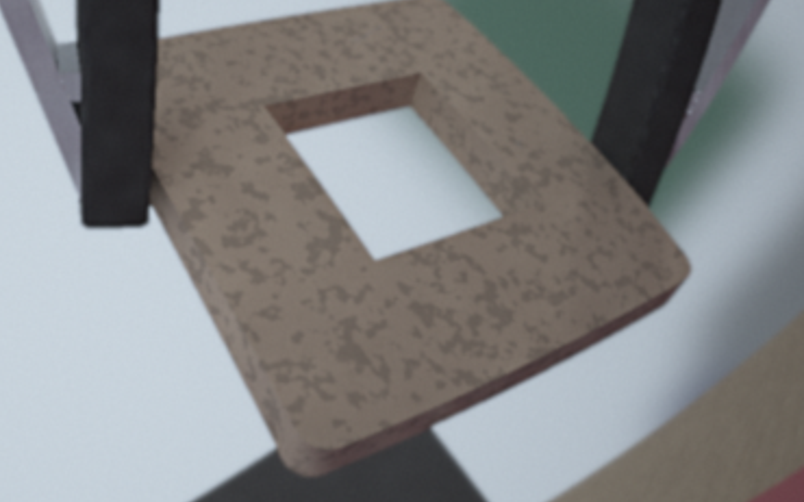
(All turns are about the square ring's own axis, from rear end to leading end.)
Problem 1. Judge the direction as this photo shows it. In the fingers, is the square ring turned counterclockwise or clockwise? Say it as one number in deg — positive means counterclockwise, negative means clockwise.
15
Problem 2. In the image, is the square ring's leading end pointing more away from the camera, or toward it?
Away
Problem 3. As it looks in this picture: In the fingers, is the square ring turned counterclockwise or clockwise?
Counterclockwise
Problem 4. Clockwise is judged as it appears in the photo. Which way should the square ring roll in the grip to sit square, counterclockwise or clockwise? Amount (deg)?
Clockwise, 15 degrees
